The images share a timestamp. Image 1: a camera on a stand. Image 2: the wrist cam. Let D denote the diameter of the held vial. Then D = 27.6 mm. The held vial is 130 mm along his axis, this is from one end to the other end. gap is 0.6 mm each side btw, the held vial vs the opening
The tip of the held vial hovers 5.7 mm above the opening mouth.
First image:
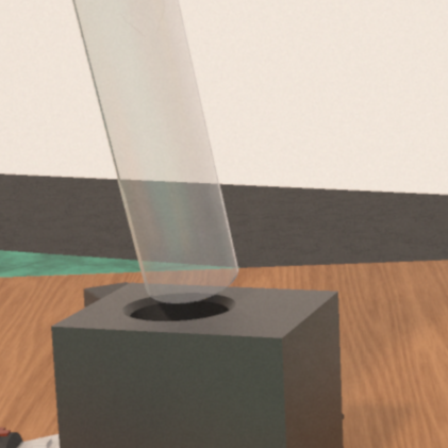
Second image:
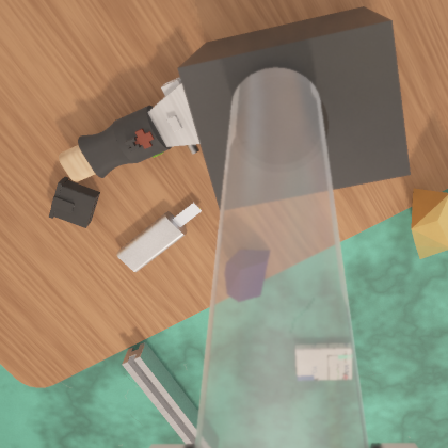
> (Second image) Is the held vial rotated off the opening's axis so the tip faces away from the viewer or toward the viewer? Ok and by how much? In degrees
18 deg toward

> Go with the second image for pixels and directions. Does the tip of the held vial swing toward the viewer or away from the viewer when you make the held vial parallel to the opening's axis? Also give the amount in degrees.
18 deg away

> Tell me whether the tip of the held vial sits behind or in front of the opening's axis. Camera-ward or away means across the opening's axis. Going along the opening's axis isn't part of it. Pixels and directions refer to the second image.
In front

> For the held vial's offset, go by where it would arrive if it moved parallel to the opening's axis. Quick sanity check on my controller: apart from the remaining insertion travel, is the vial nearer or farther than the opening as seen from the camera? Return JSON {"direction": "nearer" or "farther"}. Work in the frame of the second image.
{"direction": "nearer"}
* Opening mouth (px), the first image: (179, 306)
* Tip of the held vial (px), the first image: (192, 280)
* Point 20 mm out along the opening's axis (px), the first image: (175, 239)
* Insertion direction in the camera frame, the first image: [0.03, 0.98, 0.18]
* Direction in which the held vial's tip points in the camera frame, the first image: [0.15, 0.88, 0.45]
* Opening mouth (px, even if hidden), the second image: (278, 126)
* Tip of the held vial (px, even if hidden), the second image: (276, 106)
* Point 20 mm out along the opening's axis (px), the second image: (277, 146)
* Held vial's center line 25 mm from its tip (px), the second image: (277, 155)
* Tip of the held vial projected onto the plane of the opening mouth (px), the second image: (276, 101)
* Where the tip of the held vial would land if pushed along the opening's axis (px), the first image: (193, 299)

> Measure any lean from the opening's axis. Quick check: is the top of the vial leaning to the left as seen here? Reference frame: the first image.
Yes.

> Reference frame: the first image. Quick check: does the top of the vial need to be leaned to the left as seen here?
No.
